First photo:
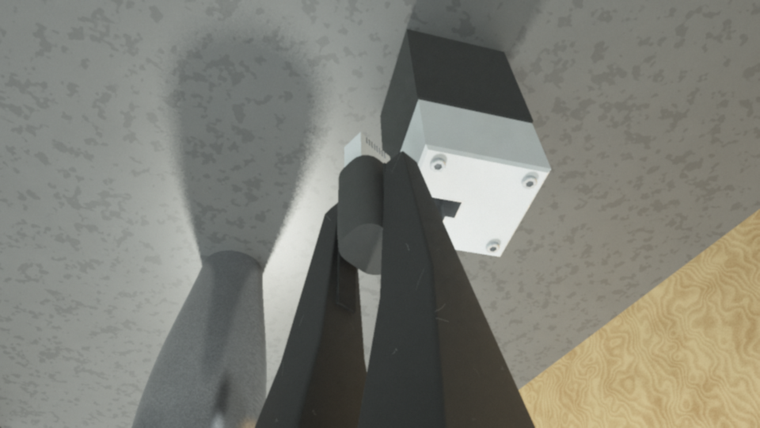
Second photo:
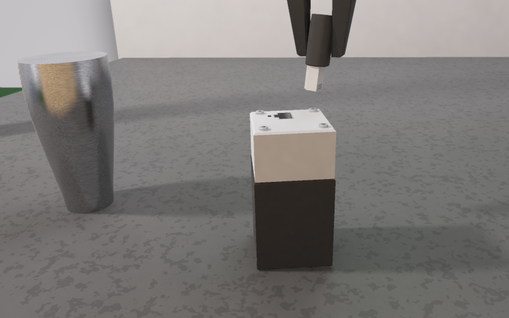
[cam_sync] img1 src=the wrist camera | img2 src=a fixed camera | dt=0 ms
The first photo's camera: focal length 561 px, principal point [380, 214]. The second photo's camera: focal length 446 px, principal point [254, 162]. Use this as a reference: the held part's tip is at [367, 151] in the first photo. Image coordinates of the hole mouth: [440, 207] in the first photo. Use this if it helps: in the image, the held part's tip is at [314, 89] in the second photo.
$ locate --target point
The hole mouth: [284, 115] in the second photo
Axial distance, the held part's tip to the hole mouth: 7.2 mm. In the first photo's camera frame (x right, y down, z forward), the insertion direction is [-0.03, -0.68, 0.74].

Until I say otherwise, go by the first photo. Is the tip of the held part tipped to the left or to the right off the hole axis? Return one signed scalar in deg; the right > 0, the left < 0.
-1
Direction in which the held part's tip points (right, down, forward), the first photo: [-0.04, -0.59, 0.81]
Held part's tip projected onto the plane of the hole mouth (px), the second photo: [313, 101]
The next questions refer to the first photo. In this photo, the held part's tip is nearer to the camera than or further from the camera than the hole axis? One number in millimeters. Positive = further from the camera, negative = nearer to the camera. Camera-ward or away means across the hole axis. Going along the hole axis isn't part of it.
-31
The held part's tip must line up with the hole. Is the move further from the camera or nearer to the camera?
Further
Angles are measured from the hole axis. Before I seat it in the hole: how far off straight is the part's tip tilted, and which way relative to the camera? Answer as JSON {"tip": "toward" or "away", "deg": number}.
{"tip": "away", "deg": 7}
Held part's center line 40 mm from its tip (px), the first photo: [371, 238]
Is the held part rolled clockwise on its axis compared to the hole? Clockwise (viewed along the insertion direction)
Yes
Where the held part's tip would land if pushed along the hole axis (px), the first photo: [366, 137]
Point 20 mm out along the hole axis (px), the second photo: [284, 79]
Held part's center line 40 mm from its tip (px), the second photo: [322, 21]
